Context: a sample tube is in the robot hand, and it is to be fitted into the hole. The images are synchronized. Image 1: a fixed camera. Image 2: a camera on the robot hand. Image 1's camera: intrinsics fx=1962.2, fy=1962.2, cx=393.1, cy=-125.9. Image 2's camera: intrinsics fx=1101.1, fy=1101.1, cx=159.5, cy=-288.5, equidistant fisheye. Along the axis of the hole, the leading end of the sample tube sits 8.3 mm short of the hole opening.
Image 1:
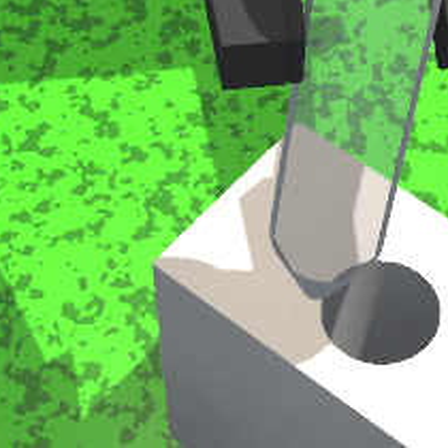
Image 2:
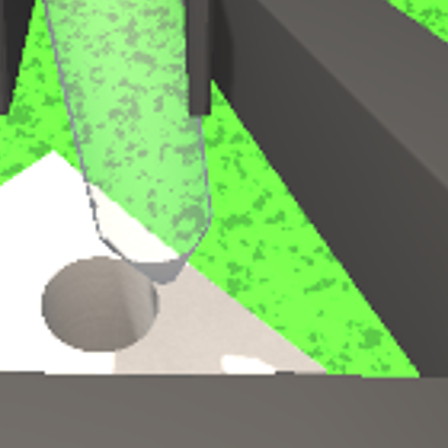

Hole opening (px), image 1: (380, 311)
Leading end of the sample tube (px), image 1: (316, 288)
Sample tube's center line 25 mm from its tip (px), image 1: (336, 186)
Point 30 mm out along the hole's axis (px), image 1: (386, 187)
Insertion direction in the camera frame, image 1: [-0.03, 0.71, 0.70]
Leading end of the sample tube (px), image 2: (163, 273)
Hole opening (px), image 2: (99, 303)
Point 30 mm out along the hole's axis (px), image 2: (90, 186)
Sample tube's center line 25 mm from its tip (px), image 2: (143, 165)
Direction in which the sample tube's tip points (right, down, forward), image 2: [0.10, 0.89, 0.44]
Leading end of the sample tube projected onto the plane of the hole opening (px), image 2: (163, 302)
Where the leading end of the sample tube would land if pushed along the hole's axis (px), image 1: (316, 320)

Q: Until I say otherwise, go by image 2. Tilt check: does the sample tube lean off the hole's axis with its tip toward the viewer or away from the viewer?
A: Toward

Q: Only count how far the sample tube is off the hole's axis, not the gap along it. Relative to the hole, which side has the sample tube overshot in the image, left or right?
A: Right

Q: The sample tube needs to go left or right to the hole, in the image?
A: Left

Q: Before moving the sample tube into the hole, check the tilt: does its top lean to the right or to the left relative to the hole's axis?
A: Left

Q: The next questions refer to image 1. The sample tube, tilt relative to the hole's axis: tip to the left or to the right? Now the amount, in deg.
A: 6.1° left

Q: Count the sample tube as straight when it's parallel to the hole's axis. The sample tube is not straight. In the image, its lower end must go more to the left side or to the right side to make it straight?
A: right
